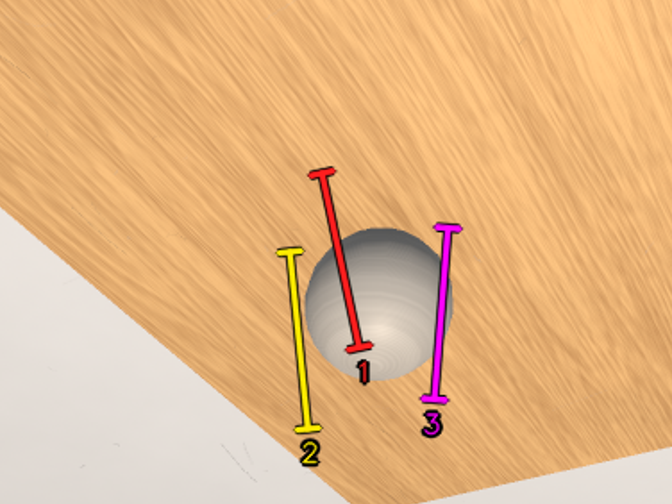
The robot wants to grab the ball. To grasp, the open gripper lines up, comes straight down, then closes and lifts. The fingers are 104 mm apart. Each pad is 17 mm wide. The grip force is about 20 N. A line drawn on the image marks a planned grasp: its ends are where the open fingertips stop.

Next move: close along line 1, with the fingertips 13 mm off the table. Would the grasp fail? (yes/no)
no
